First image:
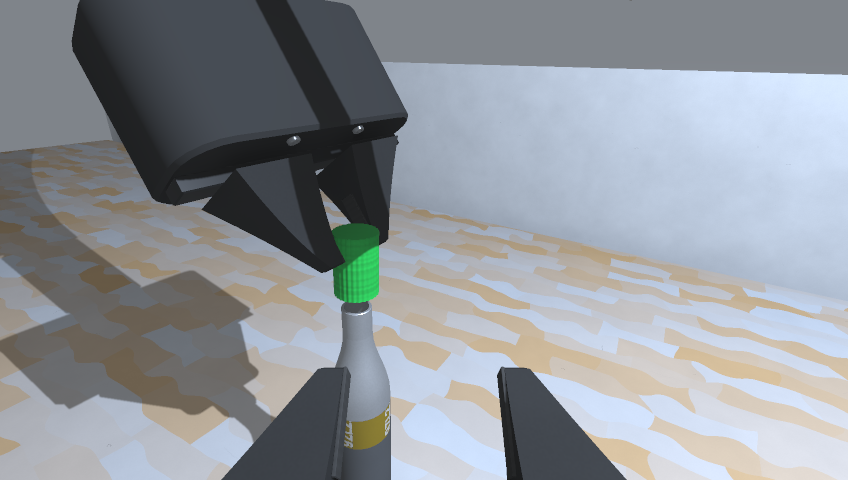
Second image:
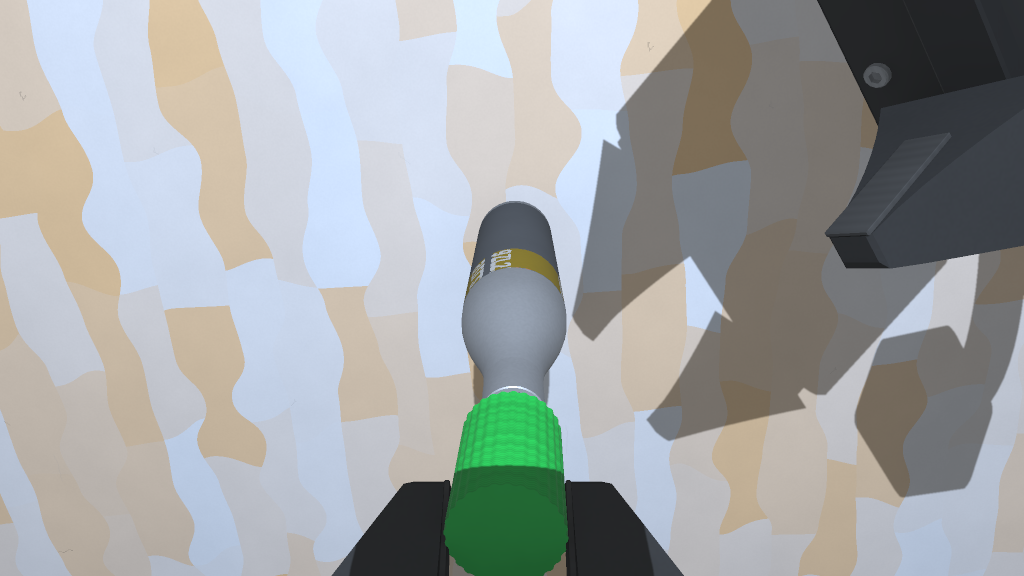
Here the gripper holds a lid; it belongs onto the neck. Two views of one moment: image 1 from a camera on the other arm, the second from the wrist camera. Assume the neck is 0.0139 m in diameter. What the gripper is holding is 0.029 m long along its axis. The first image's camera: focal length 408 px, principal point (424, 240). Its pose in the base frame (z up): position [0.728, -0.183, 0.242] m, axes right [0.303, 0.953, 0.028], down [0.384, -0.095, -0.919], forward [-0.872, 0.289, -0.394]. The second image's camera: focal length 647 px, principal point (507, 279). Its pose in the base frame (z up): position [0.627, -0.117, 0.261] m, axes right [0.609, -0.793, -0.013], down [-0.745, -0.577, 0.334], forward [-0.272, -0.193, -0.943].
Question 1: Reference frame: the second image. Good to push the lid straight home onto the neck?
Yes. It's lined up and straight, so push it straight on.
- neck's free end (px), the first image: (356, 306)
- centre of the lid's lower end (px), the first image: (356, 291)
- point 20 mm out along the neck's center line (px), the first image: (354, 266)
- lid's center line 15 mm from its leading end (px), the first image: (356, 261)
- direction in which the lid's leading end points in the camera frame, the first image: [-0.04, 0.93, 0.37]
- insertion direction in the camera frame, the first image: [-0.03, 0.92, 0.39]
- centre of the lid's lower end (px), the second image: (511, 434)
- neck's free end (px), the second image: (513, 415)
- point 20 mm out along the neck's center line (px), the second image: (512, 473)
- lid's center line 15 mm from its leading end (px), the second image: (509, 481)
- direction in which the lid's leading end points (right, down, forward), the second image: [0.04, -0.33, 0.94]
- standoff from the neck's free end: 0.008 m
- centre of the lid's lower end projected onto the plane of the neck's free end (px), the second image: (512, 414)
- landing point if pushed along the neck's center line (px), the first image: (357, 306)

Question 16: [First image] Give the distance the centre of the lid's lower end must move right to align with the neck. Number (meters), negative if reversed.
0.000
